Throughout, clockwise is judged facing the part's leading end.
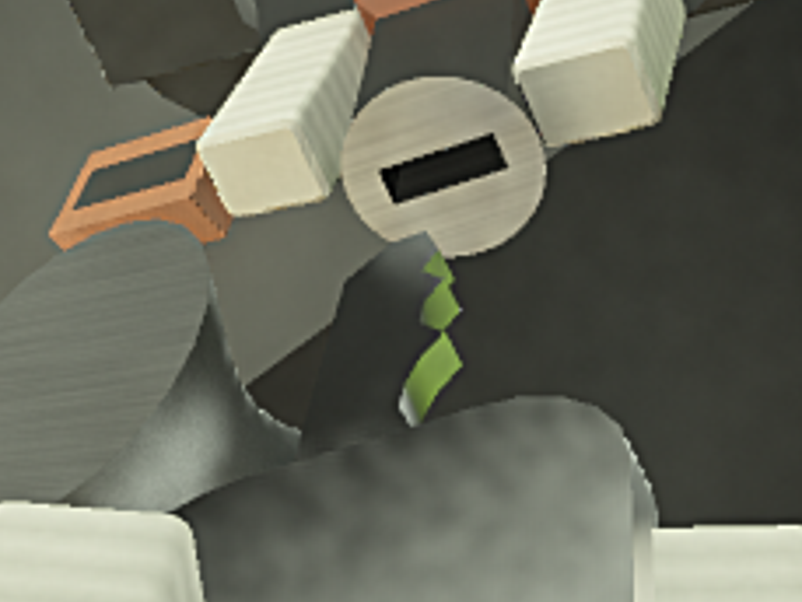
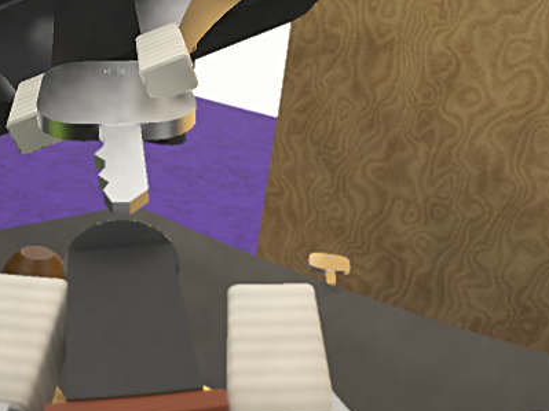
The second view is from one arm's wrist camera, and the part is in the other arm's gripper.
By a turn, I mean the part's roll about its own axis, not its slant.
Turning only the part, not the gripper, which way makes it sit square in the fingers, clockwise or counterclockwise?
counterclockwise
